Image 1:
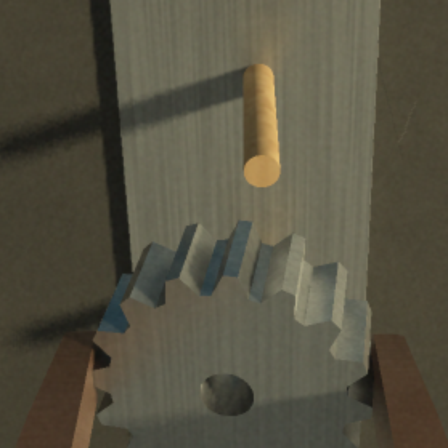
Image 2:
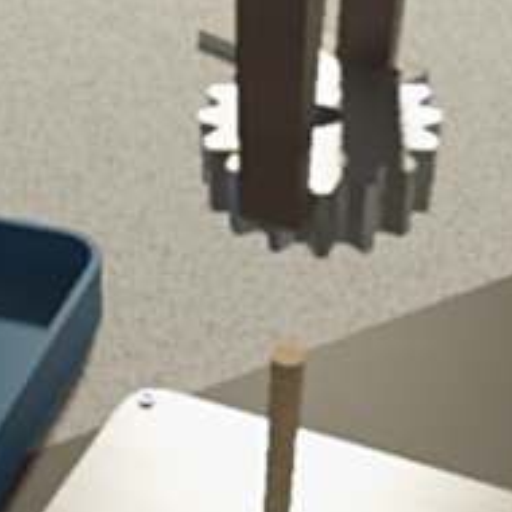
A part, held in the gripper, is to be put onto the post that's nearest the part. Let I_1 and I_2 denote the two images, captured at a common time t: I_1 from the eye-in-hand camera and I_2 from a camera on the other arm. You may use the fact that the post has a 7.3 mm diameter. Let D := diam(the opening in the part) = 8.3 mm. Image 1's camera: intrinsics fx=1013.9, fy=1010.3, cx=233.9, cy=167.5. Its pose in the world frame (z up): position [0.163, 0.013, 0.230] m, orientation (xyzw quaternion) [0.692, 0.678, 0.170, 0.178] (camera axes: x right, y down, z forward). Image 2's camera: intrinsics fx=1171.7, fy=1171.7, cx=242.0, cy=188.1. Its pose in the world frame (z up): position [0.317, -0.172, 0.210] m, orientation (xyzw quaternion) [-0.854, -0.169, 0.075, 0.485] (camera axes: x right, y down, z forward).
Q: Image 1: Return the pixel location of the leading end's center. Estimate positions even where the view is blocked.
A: (241, 333)

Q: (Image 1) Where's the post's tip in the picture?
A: (261, 171)

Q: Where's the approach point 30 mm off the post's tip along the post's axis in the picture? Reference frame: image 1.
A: (265, 253)

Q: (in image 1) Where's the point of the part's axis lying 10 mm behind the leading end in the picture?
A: (231, 373)

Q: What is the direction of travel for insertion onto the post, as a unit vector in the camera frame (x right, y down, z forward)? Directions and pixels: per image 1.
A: [0.01, -0.48, 0.88]

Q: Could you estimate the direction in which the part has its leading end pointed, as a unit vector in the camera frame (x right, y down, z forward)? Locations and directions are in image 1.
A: [0.15, -0.47, 0.87]

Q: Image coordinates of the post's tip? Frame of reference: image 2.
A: (288, 354)

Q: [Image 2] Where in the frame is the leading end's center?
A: (318, 180)

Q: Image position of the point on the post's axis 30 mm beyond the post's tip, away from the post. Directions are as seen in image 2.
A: (296, 236)

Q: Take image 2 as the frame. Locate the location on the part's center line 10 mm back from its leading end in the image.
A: (319, 137)

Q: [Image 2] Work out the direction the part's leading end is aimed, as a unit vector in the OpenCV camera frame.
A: [0.02, 0.78, 0.63]

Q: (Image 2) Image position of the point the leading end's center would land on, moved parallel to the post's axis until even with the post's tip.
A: (302, 371)

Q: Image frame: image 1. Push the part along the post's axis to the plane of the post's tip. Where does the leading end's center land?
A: (241, 192)

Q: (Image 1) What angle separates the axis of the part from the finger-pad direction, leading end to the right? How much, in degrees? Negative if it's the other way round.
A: 9

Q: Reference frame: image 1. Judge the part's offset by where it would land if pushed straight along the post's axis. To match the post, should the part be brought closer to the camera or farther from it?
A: Closer

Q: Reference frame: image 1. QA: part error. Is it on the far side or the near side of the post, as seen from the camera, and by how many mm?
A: Far side, 5 mm

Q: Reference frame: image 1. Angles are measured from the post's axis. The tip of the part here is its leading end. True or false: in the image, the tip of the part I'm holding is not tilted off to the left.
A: True

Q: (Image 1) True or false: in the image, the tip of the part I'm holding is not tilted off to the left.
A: True
